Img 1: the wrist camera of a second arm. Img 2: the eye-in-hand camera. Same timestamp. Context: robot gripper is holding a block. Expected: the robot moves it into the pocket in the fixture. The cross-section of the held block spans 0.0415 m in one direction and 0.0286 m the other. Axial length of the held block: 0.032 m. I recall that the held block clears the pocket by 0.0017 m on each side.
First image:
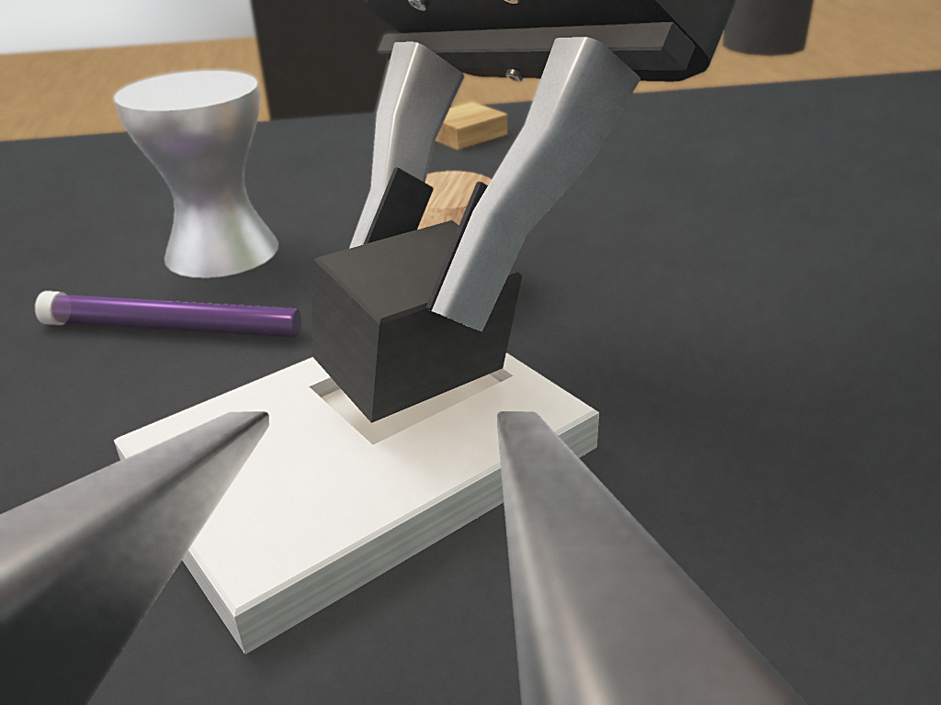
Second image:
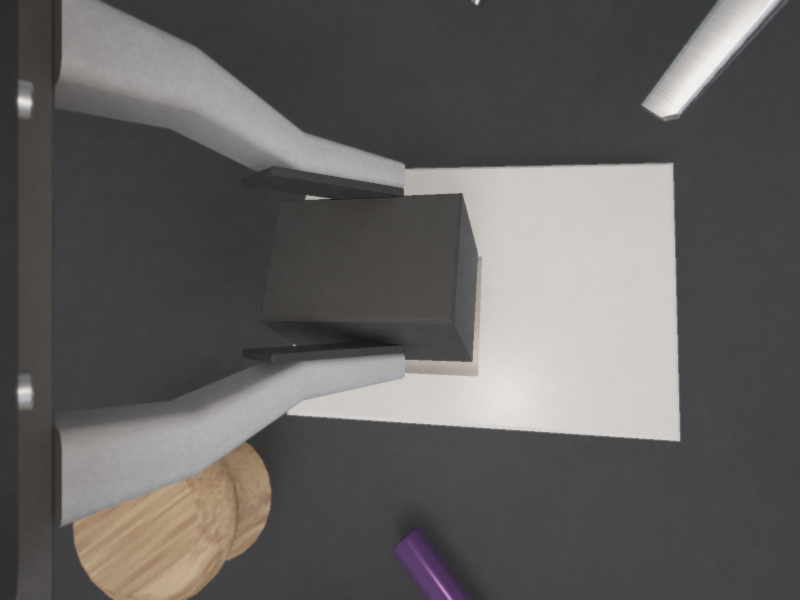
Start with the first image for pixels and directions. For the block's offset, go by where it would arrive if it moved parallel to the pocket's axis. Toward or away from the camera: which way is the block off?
Toward the camera
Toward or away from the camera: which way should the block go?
Away from the camera
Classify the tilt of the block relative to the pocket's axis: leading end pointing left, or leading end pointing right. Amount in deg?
9° left
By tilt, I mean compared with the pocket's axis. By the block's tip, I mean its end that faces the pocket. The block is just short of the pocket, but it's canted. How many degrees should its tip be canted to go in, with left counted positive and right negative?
-9°
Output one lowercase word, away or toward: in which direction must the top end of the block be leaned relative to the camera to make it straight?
away
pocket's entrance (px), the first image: (411, 381)
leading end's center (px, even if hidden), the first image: (408, 364)
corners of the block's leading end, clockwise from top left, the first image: (316, 359), (438, 315), (498, 369), (372, 422)
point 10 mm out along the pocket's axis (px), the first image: (408, 350)
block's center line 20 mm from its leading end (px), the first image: (415, 303)
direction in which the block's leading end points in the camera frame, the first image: [-0.13, 0.77, 0.63]
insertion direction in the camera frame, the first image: [0.03, 0.83, 0.55]
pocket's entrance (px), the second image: (396, 313)
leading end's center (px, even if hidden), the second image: (395, 306)
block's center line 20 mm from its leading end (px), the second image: (374, 276)
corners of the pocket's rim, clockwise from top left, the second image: (322, 254), (482, 256), (478, 376), (312, 368)
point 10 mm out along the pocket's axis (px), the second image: (389, 307)
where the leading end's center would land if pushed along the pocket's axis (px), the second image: (400, 310)
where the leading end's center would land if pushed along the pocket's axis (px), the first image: (410, 383)
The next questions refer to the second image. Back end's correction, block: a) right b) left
a
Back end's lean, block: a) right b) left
b
